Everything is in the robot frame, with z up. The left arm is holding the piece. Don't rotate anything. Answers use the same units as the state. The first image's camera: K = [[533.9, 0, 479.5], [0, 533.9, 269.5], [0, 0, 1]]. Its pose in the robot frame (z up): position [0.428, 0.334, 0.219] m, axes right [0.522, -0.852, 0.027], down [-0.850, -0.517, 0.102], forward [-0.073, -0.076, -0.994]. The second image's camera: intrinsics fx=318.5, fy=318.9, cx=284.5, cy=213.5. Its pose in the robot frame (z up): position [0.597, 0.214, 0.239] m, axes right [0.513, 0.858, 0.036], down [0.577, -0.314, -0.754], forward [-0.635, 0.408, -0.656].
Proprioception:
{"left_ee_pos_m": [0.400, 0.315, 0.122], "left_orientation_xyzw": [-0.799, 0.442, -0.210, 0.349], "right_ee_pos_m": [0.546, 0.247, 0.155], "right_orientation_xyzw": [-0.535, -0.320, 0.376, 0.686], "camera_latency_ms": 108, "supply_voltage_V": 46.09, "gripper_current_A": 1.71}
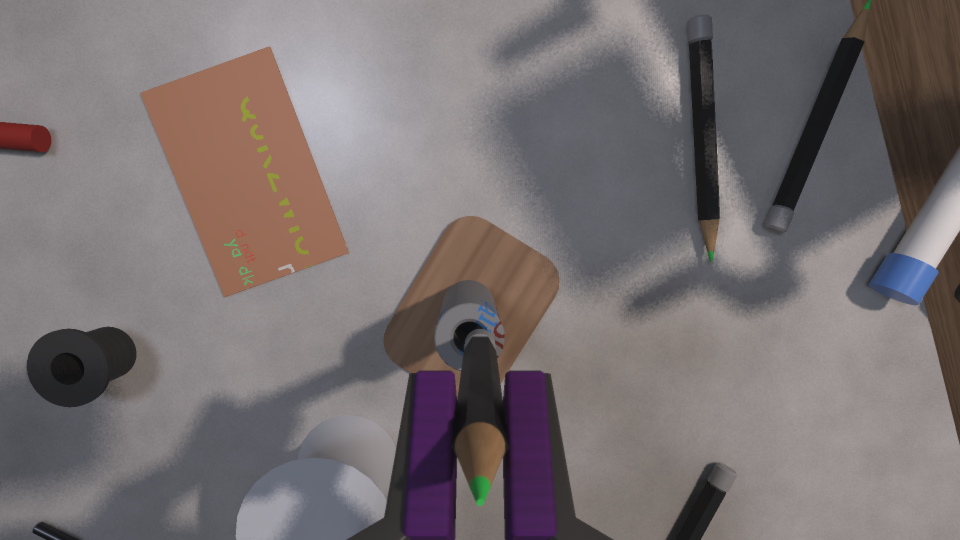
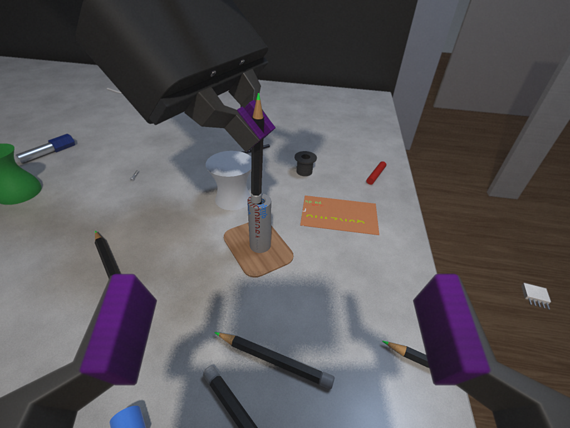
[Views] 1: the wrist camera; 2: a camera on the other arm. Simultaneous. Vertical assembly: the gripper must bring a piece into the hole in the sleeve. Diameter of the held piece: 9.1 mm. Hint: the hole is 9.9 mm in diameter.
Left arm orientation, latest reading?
[-0.799, 0.442, -0.210, 0.349]
